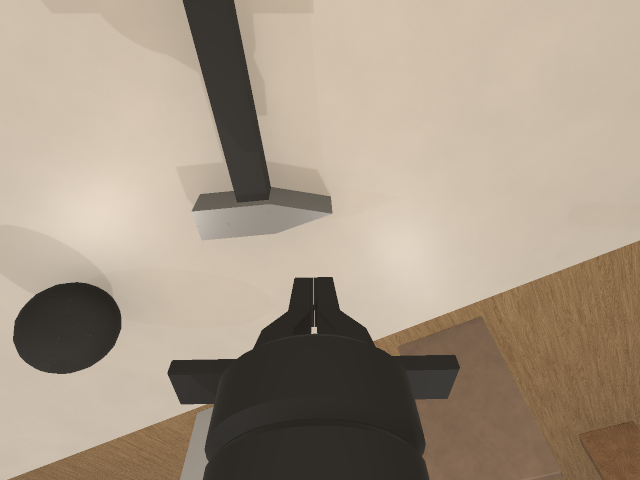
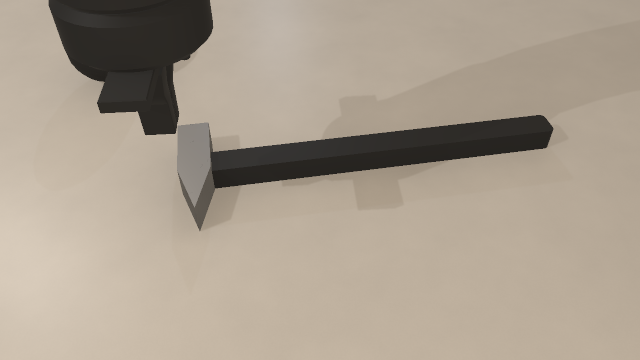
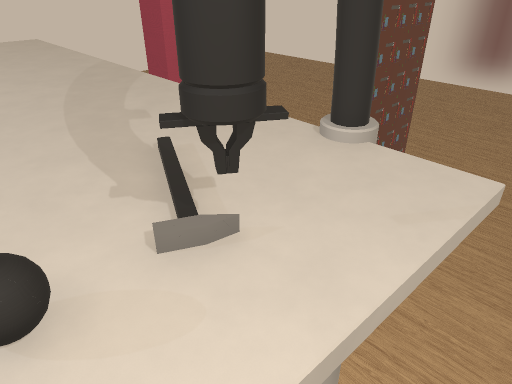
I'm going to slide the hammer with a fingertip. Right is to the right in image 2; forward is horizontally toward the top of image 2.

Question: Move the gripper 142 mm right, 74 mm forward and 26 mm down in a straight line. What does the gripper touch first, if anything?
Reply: Nothing
